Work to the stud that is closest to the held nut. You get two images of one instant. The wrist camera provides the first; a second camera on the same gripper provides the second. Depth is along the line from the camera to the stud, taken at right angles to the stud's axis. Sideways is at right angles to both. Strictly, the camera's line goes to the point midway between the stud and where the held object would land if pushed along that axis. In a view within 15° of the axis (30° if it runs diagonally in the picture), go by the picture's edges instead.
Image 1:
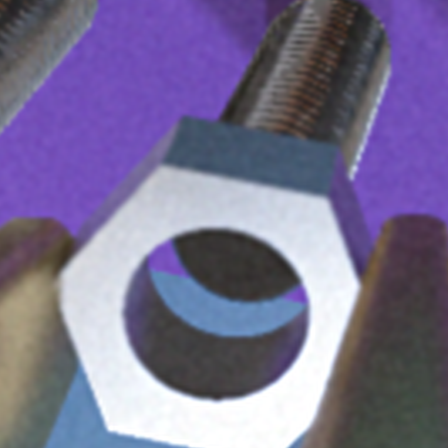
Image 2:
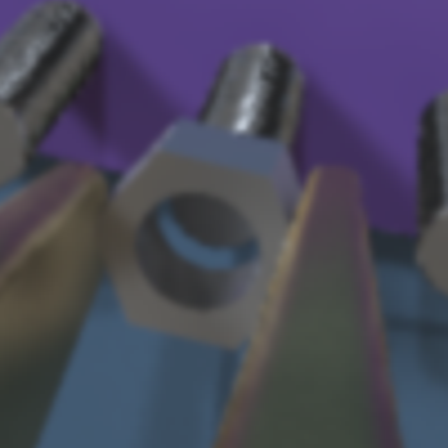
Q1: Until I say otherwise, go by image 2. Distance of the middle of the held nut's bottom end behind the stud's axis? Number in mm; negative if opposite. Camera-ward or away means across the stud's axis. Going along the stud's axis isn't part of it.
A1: 0.0
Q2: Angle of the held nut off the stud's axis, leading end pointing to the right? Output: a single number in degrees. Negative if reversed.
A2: 3
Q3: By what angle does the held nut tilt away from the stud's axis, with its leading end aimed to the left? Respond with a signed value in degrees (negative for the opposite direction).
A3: -3
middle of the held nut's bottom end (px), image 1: (236, 254)
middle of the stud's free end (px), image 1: (246, 232)
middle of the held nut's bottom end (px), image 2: (216, 214)
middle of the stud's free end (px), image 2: (220, 200)
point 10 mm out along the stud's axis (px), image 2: (206, 244)
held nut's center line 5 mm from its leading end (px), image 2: (205, 236)
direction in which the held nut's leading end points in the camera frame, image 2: [0.03, -0.18, 0.98]
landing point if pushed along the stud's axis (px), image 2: (221, 200)
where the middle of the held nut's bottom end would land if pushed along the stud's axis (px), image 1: (246, 232)
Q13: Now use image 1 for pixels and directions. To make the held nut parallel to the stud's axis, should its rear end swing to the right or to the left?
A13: left
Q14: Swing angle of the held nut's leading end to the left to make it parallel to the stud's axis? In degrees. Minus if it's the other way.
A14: -3
